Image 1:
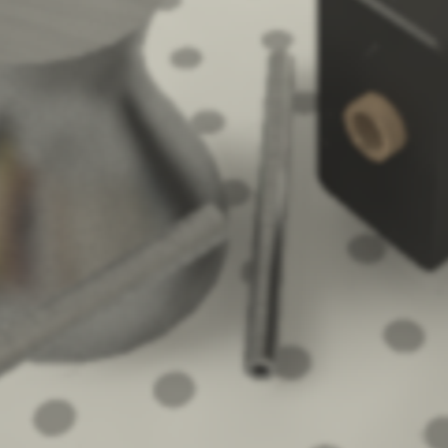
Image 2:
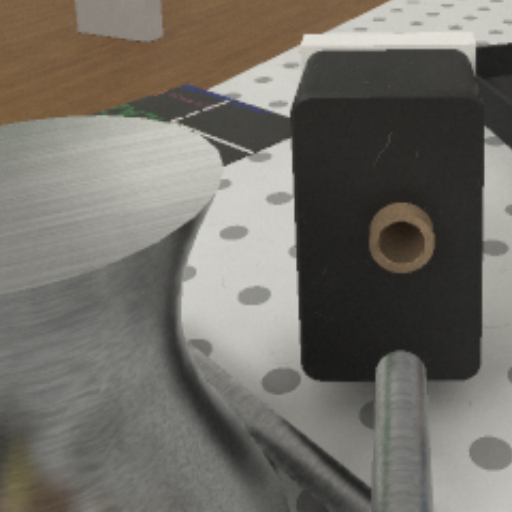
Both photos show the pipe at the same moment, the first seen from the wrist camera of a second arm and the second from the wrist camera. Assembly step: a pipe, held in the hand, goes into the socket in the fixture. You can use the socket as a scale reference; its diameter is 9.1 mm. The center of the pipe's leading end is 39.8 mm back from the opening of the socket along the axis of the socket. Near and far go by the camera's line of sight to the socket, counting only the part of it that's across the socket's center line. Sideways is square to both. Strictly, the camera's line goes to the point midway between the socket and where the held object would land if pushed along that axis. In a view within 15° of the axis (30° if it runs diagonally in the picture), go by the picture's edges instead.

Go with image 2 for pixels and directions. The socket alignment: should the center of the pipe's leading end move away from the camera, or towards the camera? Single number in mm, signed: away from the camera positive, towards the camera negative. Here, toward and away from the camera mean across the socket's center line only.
1.5
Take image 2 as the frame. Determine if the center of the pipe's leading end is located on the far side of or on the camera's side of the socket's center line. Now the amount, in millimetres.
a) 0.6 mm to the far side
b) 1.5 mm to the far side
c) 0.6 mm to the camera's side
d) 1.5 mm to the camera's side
d
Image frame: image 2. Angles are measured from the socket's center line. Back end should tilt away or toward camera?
away
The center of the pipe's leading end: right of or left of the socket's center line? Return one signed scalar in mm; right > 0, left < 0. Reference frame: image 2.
-0.5
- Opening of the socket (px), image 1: (367, 132)
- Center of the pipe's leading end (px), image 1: (216, 221)
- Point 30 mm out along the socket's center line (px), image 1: (257, 203)
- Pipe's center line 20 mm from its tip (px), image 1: (133, 272)
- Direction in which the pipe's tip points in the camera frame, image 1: [0.77, -0.35, 0.53]
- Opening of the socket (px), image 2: (401, 243)
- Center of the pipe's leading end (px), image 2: (400, 373)
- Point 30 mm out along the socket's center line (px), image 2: (403, 340)
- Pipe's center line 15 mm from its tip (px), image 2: (401, 446)
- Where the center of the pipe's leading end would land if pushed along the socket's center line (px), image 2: (399, 237)
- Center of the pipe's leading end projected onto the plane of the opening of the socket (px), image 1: (365, 125)
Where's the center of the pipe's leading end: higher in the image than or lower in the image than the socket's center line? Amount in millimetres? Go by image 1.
1.3 mm higher
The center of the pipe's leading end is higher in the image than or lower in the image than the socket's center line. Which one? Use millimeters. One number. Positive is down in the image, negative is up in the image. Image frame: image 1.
-1.3
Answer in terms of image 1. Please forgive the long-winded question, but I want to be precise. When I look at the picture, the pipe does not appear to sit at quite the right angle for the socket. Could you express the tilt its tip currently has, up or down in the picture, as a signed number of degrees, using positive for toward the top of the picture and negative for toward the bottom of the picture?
-2°
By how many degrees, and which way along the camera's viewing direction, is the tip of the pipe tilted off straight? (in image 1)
2° away from the camera
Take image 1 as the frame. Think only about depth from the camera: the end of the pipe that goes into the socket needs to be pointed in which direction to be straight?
Toward the camera
